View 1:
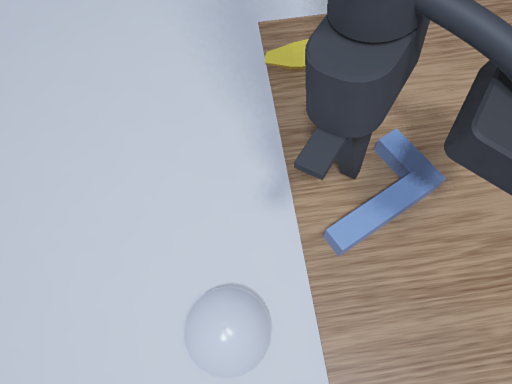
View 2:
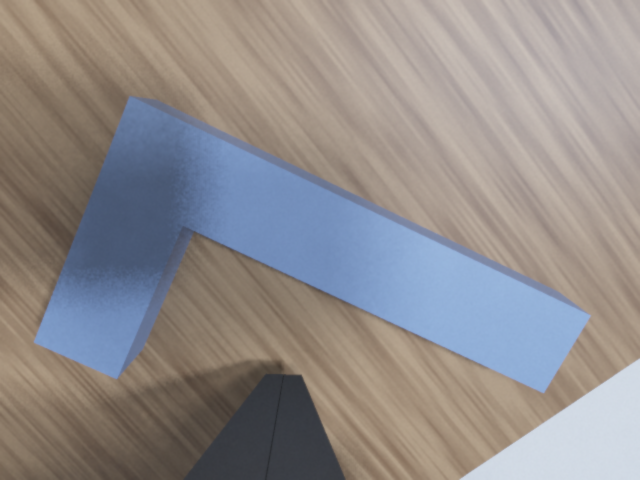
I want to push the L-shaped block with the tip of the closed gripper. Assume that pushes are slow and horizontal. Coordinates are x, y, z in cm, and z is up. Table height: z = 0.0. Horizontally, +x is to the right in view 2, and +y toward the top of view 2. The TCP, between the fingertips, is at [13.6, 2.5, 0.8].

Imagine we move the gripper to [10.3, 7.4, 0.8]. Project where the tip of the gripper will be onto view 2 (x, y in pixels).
[123, 173]

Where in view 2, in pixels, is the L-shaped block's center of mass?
[284, 251]

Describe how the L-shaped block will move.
It slides, and turns clockwise by about 20° (seen from above).
